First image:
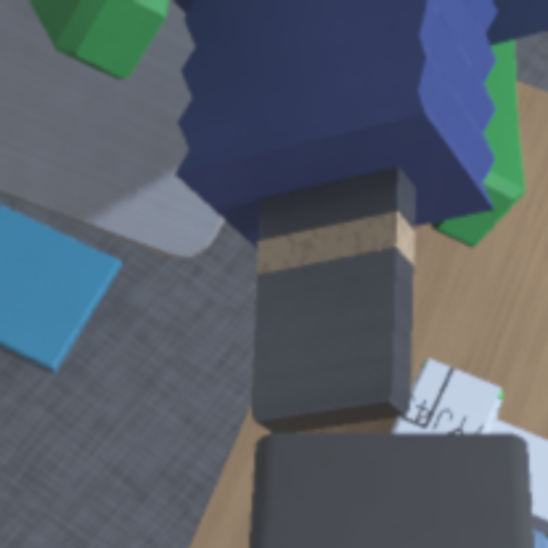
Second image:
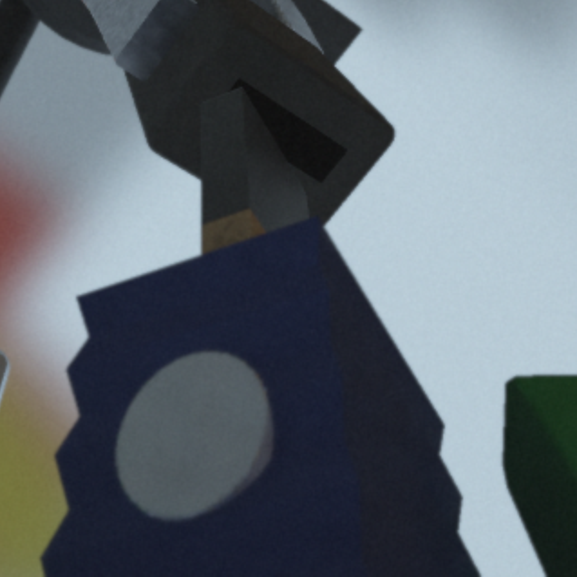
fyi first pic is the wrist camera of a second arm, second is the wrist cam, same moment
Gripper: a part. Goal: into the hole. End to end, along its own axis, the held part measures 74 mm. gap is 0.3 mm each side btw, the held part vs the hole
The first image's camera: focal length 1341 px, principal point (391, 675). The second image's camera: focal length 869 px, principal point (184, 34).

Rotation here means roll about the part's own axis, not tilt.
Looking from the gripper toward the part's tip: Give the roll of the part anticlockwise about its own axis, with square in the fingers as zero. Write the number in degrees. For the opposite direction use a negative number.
24
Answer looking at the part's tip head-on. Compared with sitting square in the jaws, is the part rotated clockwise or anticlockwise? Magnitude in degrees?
clockwise, 24°
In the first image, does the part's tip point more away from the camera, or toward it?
toward
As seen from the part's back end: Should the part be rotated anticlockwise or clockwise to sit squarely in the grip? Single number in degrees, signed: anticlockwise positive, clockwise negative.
-24
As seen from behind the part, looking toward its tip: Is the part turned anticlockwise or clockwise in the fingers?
anticlockwise
